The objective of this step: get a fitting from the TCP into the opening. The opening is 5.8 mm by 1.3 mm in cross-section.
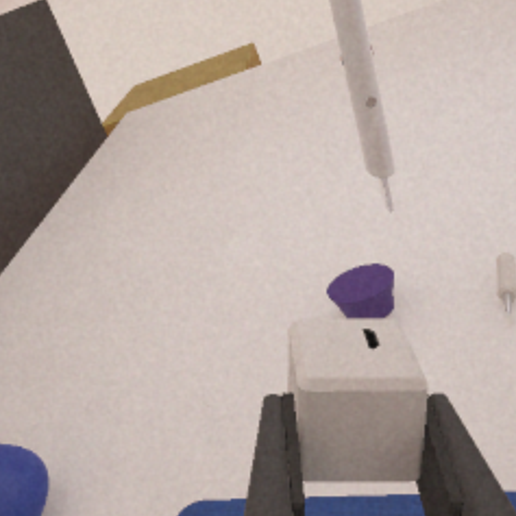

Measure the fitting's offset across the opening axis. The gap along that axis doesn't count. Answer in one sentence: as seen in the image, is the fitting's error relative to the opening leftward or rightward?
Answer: Its error is rightward.

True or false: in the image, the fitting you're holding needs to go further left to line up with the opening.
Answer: True

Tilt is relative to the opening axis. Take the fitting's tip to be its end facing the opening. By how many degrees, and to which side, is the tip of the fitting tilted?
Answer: 14° to the right

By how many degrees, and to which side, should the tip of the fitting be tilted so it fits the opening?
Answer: 14° to the left

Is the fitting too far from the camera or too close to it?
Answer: Too close to the camera, by 14.7 mm.

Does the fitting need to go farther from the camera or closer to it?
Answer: Farther from the camera, by 14.7 mm.
